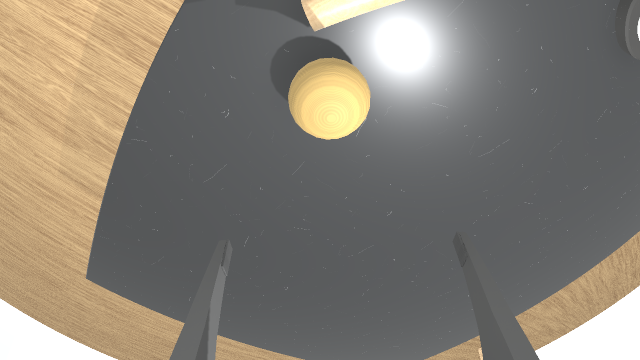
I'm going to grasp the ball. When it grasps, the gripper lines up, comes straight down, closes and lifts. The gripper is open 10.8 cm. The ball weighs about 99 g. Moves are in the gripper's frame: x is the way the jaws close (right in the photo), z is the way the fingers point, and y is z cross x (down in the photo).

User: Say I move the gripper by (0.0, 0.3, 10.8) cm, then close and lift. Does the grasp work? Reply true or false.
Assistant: false

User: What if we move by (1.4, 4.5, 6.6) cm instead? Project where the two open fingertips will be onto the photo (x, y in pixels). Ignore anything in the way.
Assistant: (280, 210) and (429, 205)

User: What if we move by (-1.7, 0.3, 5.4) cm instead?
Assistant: (221, 177) and (399, 172)

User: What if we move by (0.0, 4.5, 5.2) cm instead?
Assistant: (258, 225) and (415, 220)

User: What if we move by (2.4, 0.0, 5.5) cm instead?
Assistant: (287, 169) and (461, 165)
